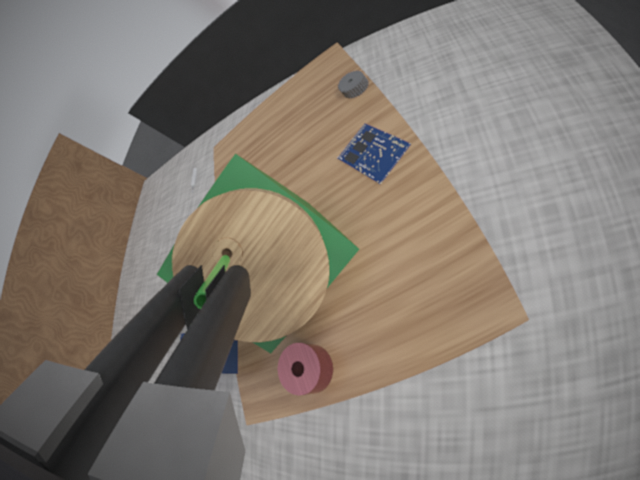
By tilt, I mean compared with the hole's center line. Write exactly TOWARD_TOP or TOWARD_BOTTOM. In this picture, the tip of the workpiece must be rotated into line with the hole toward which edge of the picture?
TOWARD_TOP

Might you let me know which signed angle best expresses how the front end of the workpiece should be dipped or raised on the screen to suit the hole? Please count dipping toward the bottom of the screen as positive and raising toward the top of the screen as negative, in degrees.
-8°

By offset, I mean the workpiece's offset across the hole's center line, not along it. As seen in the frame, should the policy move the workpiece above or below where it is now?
Above

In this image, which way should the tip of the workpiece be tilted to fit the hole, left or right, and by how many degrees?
Right, 8 degrees

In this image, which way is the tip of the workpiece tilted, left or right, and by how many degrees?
Left, 8 degrees
